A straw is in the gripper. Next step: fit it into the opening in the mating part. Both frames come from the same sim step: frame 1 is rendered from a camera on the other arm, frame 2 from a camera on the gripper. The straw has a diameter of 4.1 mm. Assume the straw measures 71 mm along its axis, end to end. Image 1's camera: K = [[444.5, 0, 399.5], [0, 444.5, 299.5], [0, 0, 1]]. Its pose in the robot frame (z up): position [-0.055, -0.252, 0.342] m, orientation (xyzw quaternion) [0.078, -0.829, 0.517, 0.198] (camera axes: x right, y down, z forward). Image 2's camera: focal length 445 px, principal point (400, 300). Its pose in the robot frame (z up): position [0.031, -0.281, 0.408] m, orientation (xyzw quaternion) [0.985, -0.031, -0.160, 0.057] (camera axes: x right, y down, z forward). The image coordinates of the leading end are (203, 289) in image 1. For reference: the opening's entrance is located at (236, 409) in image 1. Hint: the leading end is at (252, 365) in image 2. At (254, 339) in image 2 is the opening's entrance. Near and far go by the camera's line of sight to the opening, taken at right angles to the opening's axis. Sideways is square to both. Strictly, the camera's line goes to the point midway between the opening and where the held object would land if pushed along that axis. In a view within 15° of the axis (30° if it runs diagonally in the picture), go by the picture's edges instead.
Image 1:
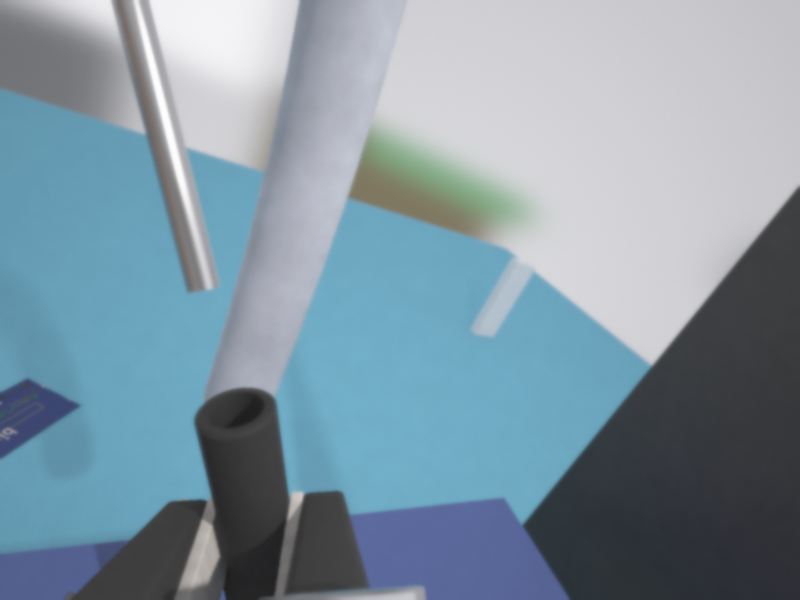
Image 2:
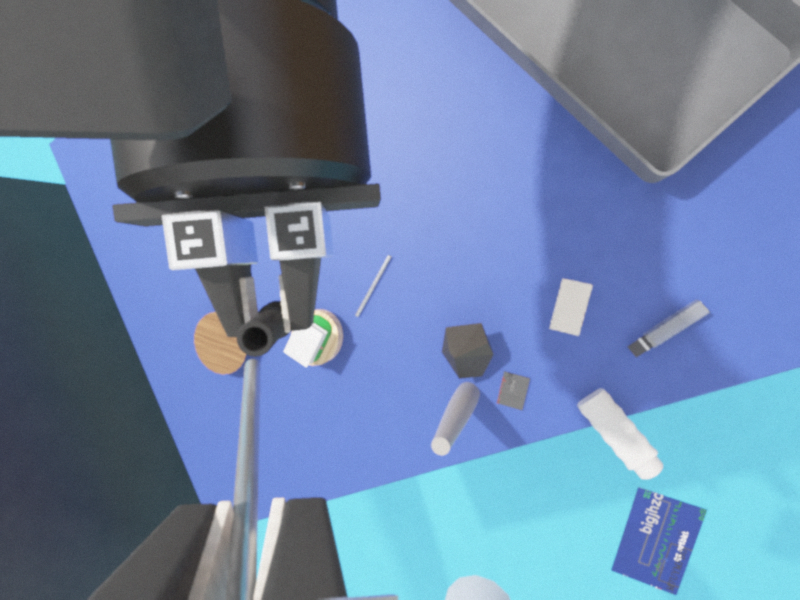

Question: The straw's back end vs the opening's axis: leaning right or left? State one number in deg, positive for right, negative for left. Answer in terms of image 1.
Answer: -3
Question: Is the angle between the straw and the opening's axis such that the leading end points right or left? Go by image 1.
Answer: right
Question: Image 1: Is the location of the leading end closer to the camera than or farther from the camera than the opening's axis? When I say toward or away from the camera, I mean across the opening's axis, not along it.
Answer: farther
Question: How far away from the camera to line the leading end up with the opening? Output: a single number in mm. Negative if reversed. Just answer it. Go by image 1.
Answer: -4.8
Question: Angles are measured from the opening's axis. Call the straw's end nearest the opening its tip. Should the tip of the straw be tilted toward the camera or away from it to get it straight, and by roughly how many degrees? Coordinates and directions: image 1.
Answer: Away from the camera, 18°
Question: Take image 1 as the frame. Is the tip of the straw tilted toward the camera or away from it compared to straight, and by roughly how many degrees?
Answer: Toward the camera, 18°
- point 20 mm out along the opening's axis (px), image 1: (212, 278)
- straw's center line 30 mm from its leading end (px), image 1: (142, 47)
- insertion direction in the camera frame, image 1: [-0.01, 0.90, 0.43]
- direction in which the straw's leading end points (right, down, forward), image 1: [0.17, 0.97, 0.17]
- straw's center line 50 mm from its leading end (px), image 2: (245, 514)
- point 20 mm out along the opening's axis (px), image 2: (237, 355)
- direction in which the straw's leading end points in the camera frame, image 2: [-0.27, -0.37, 0.89]
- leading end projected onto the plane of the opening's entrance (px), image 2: (265, 351)
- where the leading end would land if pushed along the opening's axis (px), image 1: (223, 392)
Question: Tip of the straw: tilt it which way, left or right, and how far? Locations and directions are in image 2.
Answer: 11° to the right
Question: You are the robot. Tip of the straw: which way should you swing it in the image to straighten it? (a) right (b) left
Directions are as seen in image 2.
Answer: a
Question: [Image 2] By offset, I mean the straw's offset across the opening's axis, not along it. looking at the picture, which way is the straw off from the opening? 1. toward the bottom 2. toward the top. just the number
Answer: 1
